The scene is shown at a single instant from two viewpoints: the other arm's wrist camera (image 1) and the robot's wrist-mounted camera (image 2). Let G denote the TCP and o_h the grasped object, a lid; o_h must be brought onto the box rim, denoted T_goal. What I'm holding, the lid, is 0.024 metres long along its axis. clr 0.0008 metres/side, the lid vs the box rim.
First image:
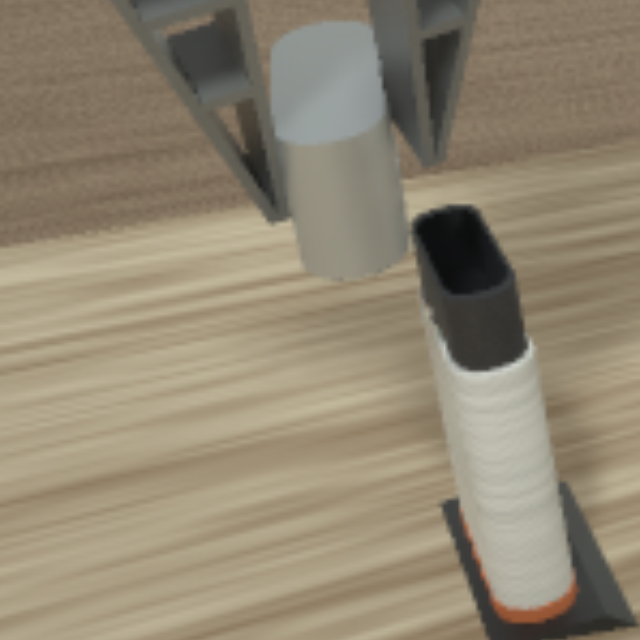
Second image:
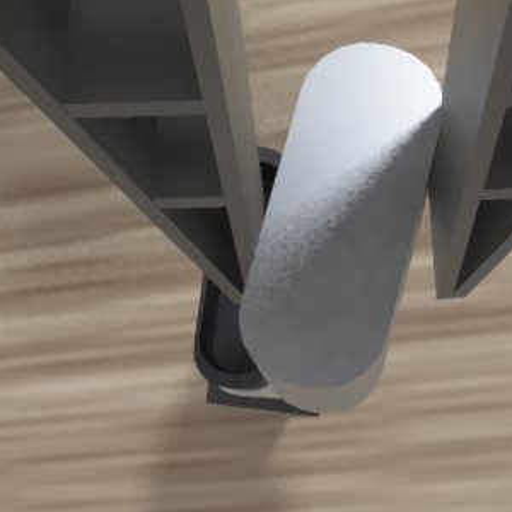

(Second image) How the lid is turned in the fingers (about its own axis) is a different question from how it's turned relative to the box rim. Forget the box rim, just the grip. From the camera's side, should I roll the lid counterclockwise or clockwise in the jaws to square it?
counterclockwise

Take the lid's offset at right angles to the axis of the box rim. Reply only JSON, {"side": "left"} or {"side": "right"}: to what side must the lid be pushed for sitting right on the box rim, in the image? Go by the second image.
{"side": "left"}

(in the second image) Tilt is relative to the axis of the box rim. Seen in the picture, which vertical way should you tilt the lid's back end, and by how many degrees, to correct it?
Down, 7°

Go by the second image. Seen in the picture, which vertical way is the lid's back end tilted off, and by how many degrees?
Up, 7°

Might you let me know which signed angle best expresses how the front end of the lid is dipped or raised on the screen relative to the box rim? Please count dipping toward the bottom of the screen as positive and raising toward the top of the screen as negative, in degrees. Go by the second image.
+7°

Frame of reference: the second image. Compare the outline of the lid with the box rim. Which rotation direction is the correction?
Counterclockwise

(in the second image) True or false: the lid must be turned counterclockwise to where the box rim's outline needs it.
True

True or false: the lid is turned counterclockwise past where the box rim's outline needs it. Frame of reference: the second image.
False

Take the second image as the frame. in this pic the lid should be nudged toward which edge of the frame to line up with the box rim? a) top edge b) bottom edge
a
